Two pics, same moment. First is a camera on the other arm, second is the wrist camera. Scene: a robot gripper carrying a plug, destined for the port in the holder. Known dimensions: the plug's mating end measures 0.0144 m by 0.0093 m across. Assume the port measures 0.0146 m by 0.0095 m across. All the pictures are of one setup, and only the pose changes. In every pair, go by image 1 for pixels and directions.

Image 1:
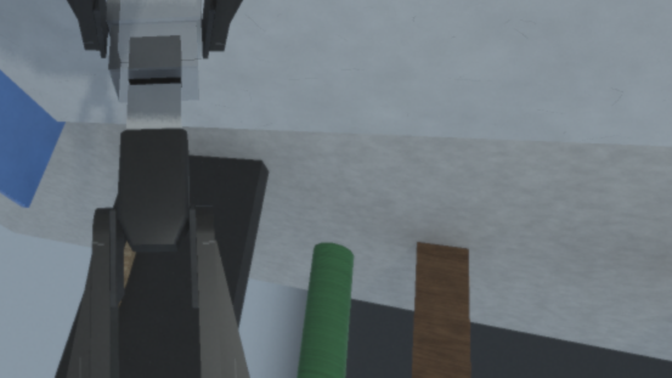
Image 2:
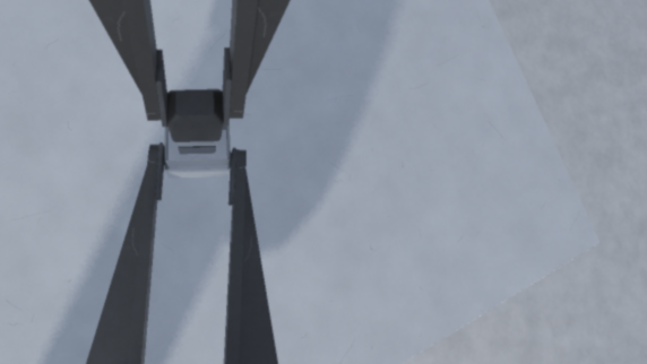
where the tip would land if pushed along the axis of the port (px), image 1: x=155, y=86
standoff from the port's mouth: 1.8 mm

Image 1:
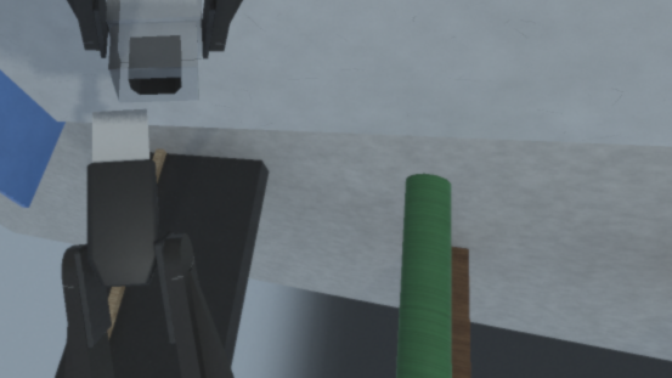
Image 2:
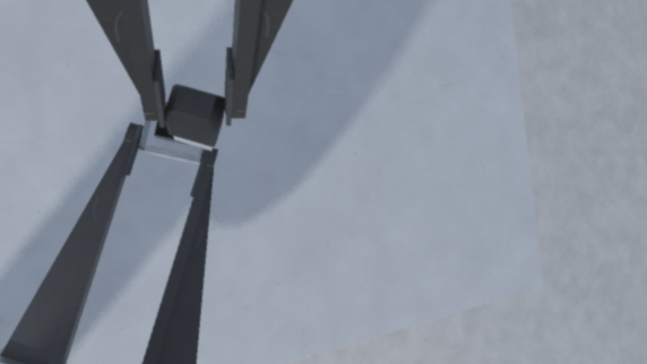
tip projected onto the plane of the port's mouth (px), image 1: x=122, y=84
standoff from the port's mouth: 9.8 mm

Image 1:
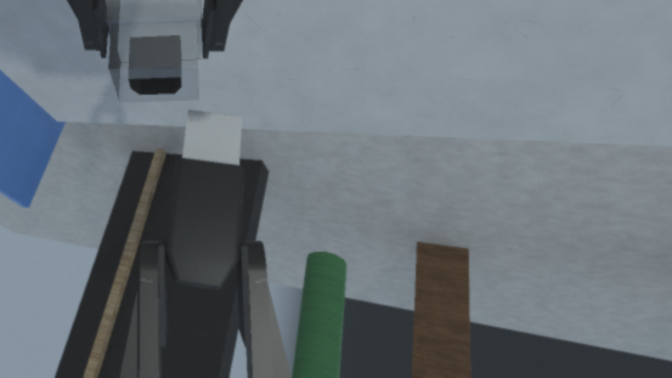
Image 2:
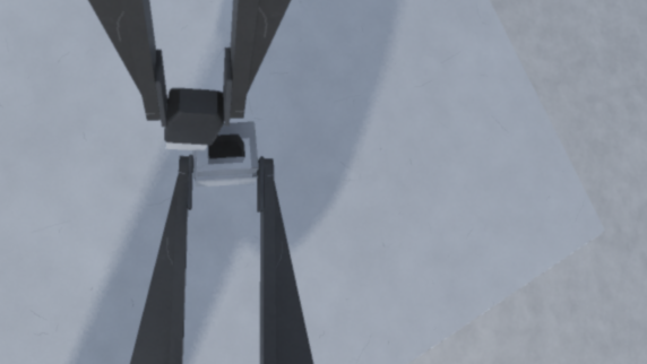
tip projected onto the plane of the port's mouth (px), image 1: x=211, y=88
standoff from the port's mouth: 9.8 mm

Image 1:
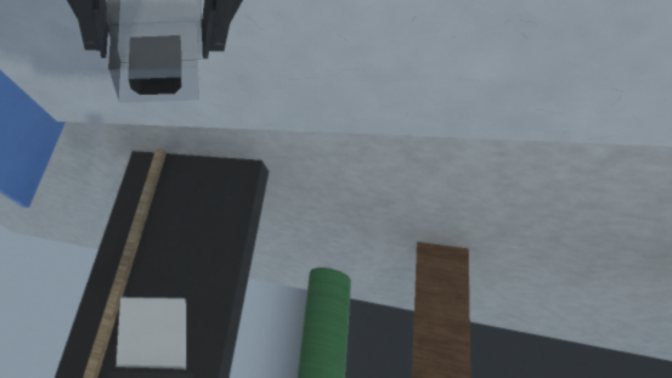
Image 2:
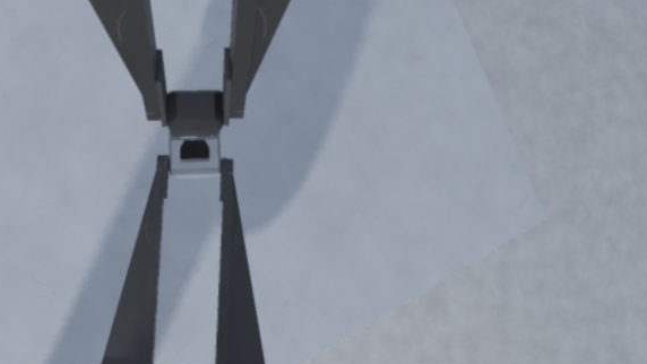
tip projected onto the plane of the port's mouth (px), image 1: x=156, y=89
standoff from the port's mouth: 55.9 mm

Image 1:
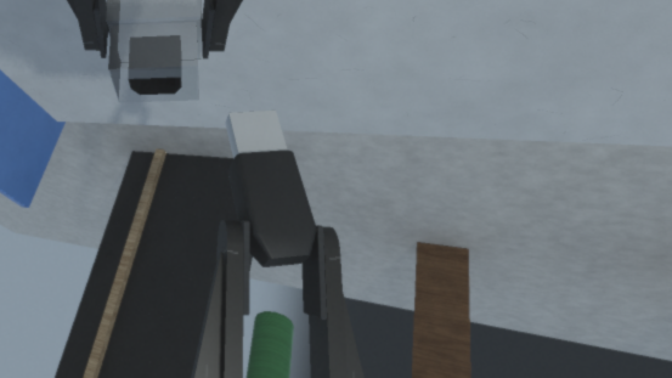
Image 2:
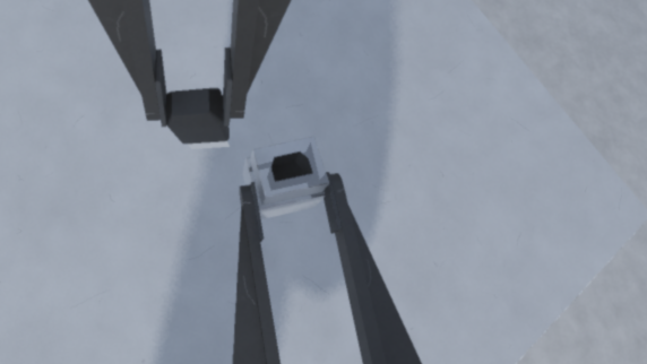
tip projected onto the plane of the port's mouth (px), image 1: x=247, y=111
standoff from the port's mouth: 2.6 mm
